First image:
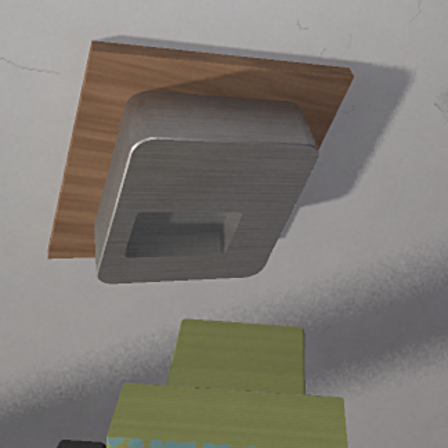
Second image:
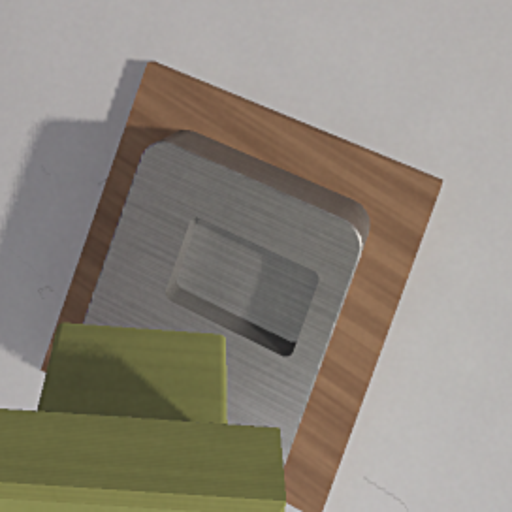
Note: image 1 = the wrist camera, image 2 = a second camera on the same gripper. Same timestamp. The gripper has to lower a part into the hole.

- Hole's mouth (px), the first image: (183, 234)
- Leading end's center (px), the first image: (240, 354)
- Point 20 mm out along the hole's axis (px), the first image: (196, 310)
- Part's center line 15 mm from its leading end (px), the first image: (233, 419)
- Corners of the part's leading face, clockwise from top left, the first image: (181, 318), (305, 327), (297, 388), (178, 380)
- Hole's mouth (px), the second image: (240, 286)
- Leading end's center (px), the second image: (138, 371)
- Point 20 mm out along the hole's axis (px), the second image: (210, 327)
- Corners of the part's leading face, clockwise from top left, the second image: (56, 322), (226, 334), (216, 419), (53, 407)
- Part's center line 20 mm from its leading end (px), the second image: (125, 494)
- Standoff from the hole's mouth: 33.0 mm
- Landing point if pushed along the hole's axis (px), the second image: (202, 295)
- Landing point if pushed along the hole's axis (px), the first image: (213, 221)
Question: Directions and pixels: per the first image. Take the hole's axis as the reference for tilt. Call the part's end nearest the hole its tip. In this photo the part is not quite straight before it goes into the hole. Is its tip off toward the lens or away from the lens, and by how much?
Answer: Away from the lens, 21.2°
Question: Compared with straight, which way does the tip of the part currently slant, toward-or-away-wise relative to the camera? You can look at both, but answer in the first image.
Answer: Away from the camera
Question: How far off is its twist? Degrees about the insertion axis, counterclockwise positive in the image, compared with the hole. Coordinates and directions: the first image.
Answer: +11.9
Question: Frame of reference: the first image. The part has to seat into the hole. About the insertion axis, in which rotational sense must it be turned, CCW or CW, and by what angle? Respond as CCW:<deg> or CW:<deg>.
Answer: CW:11.9
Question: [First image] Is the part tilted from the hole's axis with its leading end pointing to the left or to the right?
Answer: Right
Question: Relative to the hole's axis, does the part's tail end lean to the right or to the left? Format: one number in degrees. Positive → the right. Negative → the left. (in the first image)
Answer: -14.4
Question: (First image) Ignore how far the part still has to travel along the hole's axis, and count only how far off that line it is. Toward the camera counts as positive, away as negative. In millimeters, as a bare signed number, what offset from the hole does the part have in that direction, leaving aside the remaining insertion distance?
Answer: 2.3
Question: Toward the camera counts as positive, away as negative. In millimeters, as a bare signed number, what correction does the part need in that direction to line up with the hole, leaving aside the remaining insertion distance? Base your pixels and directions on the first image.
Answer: -2.3
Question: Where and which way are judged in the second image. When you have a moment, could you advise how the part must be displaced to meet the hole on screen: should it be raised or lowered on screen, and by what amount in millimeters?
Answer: Raised, 2.4 mm
